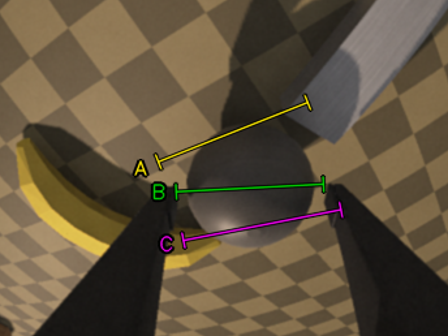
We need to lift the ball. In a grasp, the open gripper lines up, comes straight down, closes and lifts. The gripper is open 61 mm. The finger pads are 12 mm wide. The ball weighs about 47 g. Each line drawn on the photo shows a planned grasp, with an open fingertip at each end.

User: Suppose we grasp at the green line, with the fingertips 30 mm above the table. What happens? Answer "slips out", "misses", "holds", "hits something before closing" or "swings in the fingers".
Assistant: holds
